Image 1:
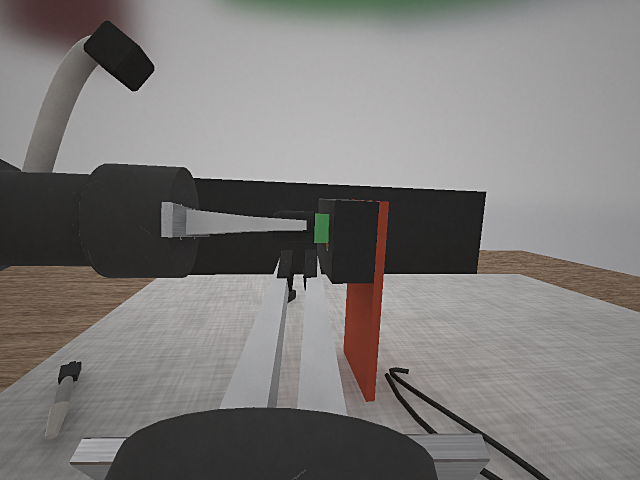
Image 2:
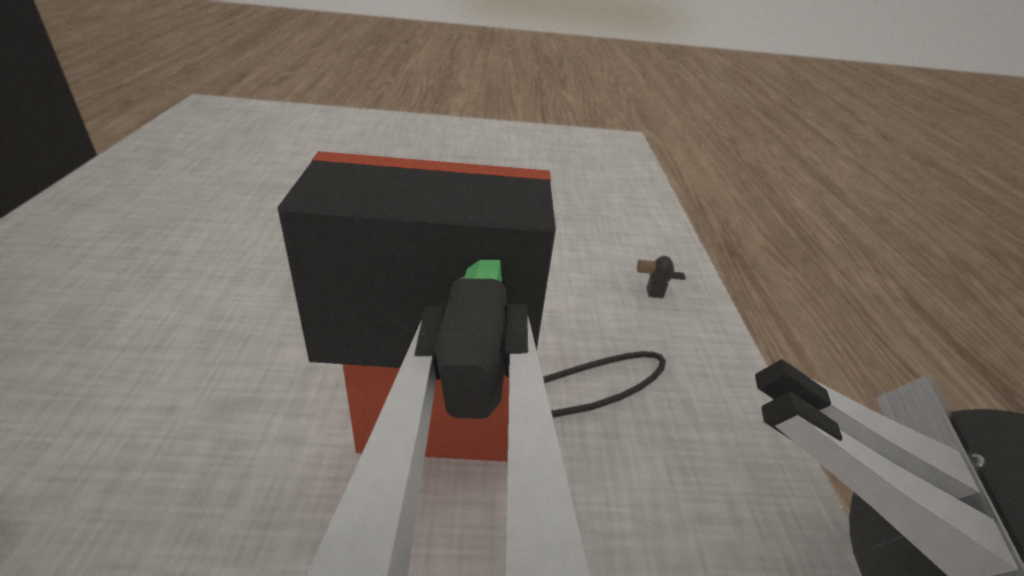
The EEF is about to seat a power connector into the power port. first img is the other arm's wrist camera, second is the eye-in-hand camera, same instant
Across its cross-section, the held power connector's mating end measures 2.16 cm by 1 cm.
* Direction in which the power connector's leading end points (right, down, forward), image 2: [0.07, -0.59, 0.80]
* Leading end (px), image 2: [485, 289]
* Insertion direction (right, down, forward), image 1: [0.99, 0.02, 0.16]
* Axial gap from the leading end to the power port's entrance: 1 mm
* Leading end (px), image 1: [328, 228]
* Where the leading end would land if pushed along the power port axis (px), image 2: [485, 288]
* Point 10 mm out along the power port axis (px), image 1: [314, 235]
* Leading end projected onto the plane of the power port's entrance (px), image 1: [328, 228]
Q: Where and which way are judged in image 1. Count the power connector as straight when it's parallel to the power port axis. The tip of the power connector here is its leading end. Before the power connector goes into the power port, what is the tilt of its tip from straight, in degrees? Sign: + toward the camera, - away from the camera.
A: +4°
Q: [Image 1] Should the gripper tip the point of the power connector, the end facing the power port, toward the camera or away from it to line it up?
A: Away from it
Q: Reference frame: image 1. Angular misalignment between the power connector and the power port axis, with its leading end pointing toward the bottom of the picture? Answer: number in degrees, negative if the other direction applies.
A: +1
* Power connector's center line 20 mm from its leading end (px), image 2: [477, 333]
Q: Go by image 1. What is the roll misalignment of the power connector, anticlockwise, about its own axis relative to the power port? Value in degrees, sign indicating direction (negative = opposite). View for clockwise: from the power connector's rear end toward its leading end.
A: +7
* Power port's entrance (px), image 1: [327, 236]
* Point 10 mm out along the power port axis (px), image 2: [467, 324]
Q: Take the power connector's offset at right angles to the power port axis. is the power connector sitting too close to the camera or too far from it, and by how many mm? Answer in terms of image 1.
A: too close to the camera, 5 mm
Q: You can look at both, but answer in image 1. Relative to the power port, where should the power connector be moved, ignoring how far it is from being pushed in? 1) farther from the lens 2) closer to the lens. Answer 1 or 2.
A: 1
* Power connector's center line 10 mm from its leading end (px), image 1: [315, 228]
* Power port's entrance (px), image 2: [469, 303]
